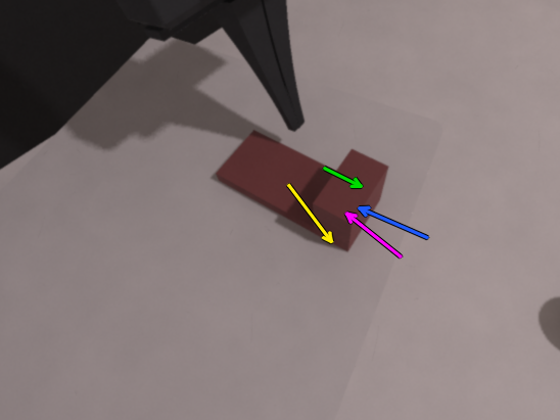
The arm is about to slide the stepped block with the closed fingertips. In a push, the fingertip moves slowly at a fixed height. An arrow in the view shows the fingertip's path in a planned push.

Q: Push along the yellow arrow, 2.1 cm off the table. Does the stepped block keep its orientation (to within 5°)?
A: No.
